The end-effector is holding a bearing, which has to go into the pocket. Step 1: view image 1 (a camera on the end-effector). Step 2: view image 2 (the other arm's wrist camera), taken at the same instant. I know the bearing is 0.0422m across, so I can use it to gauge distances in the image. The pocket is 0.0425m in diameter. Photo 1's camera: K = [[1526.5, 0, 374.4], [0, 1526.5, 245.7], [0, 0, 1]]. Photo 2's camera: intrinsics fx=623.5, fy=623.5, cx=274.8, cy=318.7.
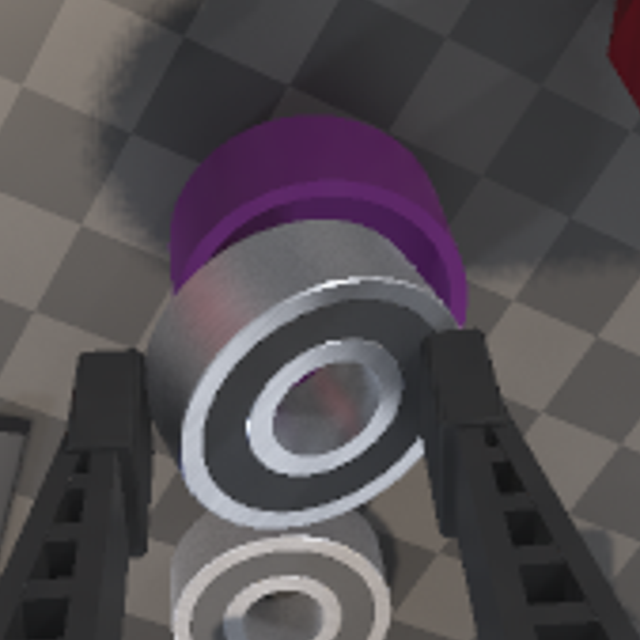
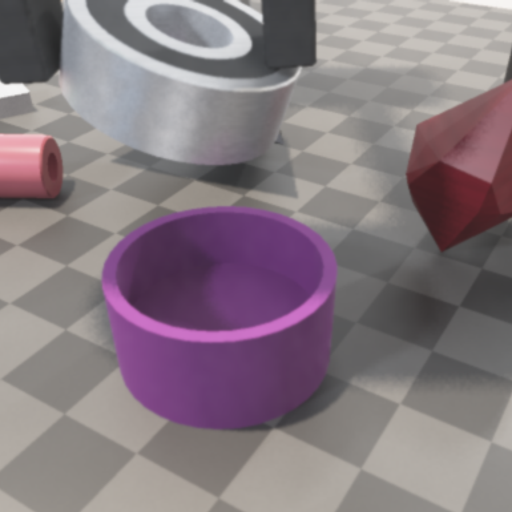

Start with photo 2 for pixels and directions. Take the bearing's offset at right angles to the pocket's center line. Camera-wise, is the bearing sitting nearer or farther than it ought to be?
farther

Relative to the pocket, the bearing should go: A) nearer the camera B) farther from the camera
A

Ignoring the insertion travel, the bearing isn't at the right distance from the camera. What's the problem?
It's too far from the camera.

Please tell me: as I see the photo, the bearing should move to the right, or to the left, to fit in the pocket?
To the right

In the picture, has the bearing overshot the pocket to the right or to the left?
It has overshot to the left.

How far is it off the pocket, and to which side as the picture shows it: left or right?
7 mm to the left

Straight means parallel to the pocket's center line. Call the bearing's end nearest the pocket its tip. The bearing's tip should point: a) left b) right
b

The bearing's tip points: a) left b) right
a

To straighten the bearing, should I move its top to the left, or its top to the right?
Top to the left

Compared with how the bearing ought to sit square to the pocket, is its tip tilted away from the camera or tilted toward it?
Away from the camera

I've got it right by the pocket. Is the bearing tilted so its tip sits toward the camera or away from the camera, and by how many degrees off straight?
Tip away from the camera, 8°
